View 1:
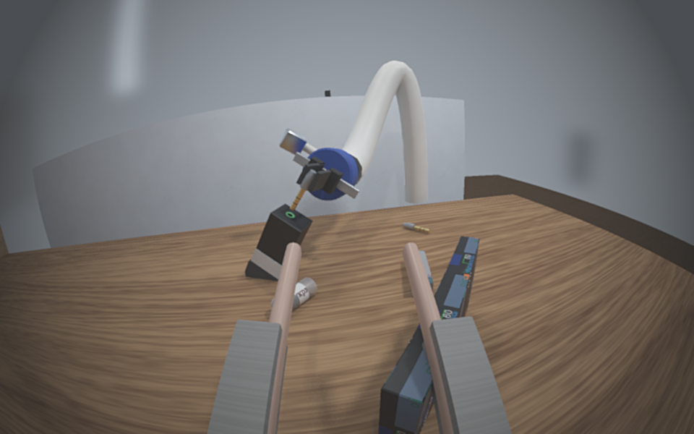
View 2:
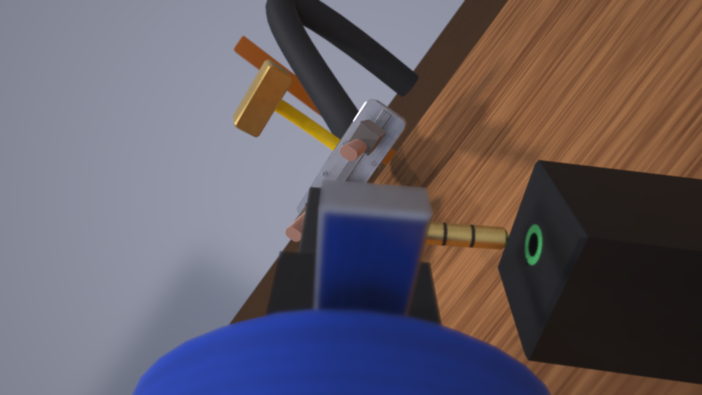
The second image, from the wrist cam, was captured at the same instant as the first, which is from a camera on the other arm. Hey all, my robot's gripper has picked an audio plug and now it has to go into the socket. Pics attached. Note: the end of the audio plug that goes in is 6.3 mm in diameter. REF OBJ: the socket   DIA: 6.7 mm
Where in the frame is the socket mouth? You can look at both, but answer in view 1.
(290, 214)
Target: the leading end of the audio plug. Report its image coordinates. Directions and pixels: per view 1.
(292, 209)
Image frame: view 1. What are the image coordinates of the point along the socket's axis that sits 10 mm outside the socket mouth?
(293, 207)
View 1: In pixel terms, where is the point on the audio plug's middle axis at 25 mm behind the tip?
(301, 191)
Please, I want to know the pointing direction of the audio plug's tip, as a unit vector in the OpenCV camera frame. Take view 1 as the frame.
[-0.52, 0.77, 0.37]
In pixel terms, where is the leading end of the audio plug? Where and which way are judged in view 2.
(505, 238)
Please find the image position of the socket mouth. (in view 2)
(533, 244)
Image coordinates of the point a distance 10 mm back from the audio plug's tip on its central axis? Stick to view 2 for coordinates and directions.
(468, 235)
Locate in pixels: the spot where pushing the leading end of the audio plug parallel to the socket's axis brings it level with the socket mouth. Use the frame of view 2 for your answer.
(533, 242)
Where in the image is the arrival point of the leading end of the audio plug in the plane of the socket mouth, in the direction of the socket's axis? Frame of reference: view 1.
(289, 214)
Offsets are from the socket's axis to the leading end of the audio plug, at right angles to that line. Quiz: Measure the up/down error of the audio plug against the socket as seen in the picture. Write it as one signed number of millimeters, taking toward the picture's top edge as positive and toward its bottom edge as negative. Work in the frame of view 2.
+0.7 mm
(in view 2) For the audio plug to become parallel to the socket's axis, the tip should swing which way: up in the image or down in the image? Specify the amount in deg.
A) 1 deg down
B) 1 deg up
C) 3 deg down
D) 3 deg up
C
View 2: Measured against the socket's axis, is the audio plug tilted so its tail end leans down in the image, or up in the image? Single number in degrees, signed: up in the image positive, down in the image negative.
-3
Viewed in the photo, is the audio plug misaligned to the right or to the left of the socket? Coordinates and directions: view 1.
Left
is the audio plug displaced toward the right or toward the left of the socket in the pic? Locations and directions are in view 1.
toward the left
